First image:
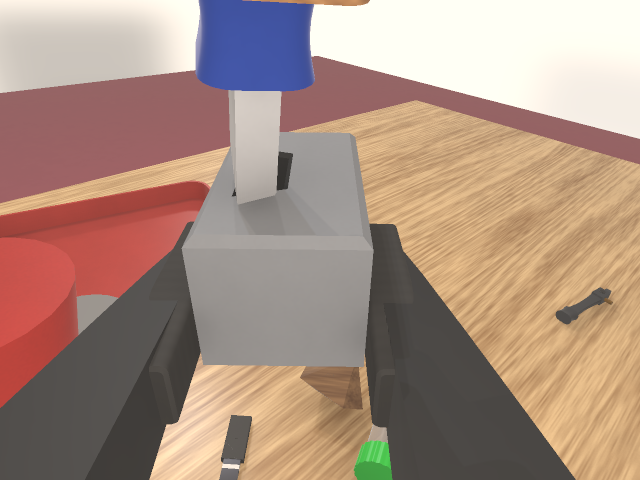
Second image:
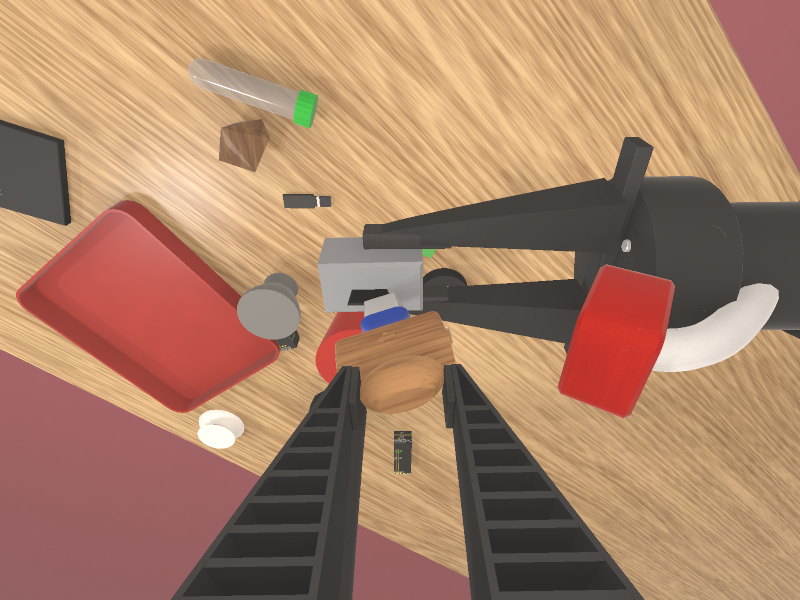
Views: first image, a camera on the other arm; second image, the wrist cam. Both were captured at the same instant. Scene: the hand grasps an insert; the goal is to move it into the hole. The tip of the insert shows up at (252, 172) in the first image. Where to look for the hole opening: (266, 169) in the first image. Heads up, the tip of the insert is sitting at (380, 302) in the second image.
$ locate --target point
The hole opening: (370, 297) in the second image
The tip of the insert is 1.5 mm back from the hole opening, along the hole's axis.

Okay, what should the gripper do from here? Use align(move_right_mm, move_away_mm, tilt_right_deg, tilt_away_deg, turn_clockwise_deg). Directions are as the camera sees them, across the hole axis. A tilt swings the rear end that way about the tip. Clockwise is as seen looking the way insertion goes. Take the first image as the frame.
align(2.4, 4.3, -4, 10, 13)
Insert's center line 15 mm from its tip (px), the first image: (252, 82)
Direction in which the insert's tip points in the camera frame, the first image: [-0.10, 0.74, 0.67]
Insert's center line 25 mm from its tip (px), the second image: (389, 336)
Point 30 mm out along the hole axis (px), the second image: (366, 345)
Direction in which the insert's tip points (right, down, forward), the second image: [-0.17, -0.51, 0.85]
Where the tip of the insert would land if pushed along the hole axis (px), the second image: (381, 300)
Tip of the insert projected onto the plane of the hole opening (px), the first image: (252, 180)

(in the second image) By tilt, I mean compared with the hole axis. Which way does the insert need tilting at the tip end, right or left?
Right

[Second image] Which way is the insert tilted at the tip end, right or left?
Left
